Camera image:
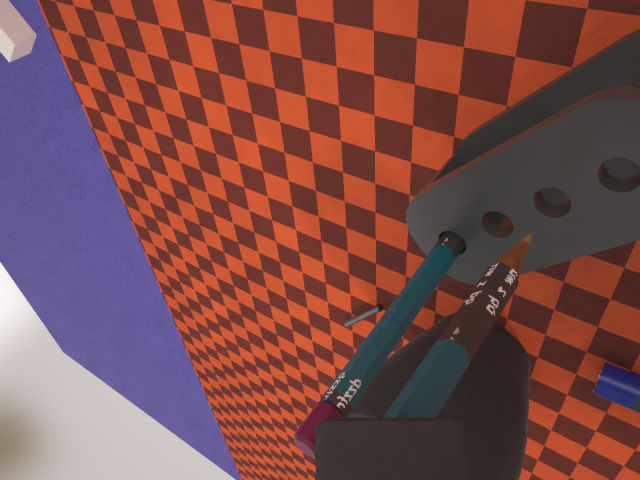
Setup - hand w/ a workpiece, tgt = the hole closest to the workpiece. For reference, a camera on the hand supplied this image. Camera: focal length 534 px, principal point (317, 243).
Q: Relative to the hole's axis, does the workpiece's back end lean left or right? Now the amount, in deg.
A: 2° left
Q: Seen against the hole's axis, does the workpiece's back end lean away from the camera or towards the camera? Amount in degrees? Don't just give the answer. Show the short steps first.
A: If it were straight, the workpiece would be seen about 42° from end-on
It's seen about 39° from end-on
Its back end leans 42 - 39 = 3° towards the camera, so its leading end points away from the camera
Answer: 3° towards
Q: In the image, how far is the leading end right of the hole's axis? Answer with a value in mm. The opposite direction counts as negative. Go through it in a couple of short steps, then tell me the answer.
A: Leading end at (530, 235), hole at (551, 202)
Gap along the axis ≈ 14.2 mm
Pushed straight in, it lands at (548, 204)
Its miss has a component of 2.2 px left
Scale that way ≈ 3.94 px/mm
Offset = 2.2 / 3.94 = 0.6 mm
Answer: -0.6
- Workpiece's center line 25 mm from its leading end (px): (491, 294)
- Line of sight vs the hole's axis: 38°
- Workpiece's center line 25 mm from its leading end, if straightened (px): (492, 299)
